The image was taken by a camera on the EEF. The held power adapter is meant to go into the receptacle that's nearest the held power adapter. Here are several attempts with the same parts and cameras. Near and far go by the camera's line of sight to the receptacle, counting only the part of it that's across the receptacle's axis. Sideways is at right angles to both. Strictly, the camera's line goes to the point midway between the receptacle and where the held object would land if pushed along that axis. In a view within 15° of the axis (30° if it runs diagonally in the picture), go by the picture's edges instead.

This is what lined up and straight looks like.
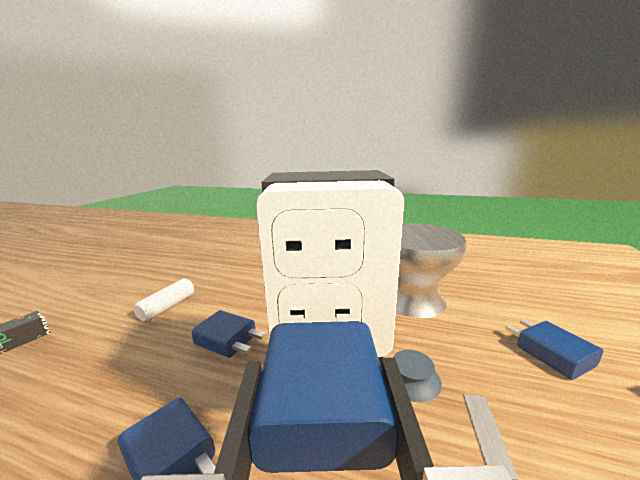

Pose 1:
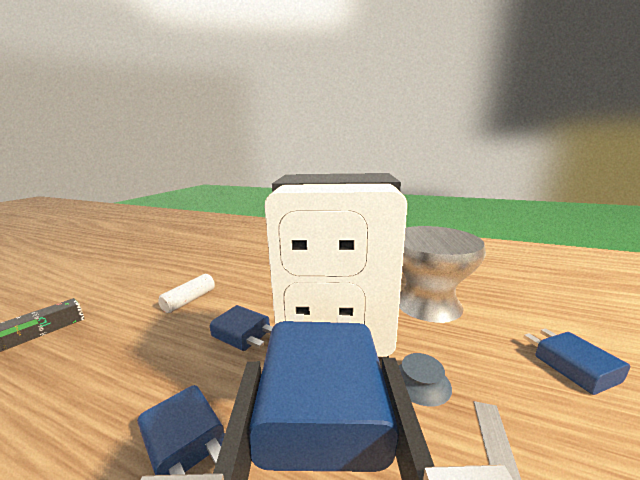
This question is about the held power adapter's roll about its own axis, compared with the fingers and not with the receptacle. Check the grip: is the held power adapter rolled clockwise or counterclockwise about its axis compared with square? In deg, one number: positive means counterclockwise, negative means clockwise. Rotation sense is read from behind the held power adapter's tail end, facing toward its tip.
-4

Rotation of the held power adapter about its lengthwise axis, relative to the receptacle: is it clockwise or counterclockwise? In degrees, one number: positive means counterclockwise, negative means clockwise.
-4

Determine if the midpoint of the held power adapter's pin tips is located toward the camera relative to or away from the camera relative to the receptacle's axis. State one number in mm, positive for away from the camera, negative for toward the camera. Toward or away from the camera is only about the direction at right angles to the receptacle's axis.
-1.7
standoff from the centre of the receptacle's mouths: 8.2 mm

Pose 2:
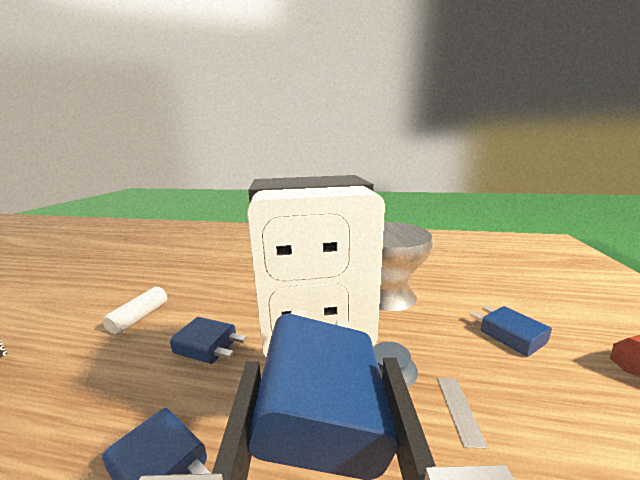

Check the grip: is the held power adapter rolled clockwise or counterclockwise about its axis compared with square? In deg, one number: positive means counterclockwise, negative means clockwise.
-18

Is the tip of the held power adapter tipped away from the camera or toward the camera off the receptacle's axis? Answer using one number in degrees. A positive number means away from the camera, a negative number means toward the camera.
1

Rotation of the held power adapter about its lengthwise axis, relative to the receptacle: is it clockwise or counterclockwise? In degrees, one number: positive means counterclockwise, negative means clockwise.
-18

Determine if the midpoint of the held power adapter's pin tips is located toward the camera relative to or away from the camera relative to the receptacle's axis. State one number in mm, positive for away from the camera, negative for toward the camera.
-3.7
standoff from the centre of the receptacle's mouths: 11.0 mm

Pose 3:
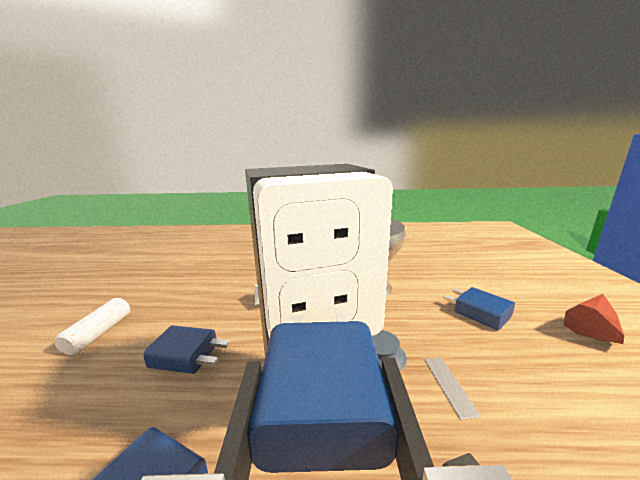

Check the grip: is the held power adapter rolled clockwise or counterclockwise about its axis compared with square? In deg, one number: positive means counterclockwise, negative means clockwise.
0

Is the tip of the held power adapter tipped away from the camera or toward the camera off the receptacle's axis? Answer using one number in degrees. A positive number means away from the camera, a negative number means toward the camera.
7

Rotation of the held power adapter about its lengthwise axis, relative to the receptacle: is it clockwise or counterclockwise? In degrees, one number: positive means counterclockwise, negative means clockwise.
0

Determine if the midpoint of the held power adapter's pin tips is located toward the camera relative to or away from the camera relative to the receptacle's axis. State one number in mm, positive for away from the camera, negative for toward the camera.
1.4
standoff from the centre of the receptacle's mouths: 8.0 mm

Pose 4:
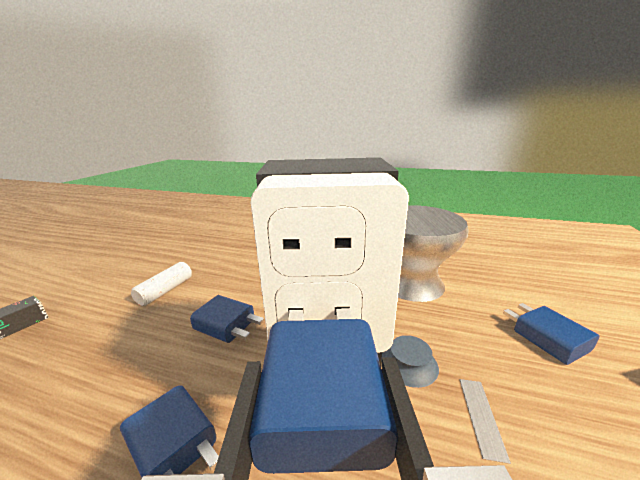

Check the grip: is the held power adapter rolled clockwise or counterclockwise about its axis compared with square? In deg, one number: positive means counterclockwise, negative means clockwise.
0

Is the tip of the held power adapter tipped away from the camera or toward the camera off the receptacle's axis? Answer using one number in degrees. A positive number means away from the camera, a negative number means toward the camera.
0

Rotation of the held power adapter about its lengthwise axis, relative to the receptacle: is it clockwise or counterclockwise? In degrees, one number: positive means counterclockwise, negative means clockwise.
0

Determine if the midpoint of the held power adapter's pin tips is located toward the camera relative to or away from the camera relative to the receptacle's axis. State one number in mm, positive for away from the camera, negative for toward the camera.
0.0
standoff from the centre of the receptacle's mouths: 0.5 mm
